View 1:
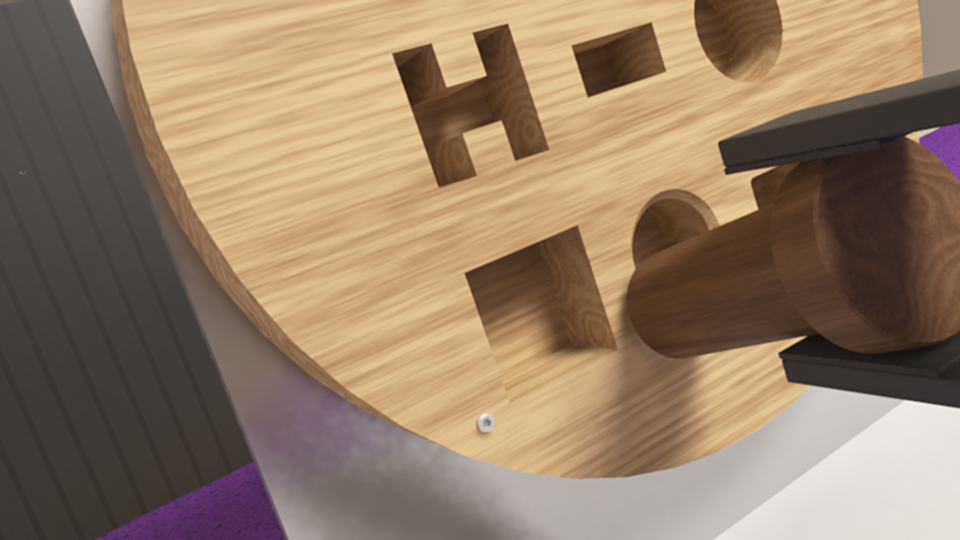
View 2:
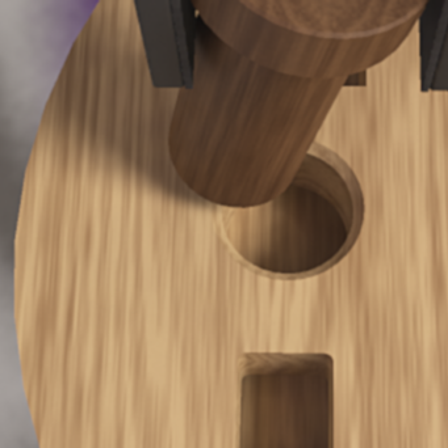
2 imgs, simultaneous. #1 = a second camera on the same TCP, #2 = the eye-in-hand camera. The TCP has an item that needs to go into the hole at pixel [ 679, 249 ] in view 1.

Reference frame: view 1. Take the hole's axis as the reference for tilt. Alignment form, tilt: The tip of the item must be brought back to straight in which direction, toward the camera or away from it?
The tip must be brought back 7° toward the camera.

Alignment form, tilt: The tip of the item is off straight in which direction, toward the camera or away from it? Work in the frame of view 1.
The tip is off straight by 7° away from the camera.

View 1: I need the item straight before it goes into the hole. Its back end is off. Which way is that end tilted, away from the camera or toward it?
Toward the camera.

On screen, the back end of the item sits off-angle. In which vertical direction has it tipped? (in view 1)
Up

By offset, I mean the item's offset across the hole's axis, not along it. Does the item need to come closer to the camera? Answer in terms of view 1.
No.

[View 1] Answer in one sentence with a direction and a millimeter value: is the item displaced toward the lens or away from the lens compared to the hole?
It is displaced 6.2 mm toward the lens.

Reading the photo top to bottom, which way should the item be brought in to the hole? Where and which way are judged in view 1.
Toward the top
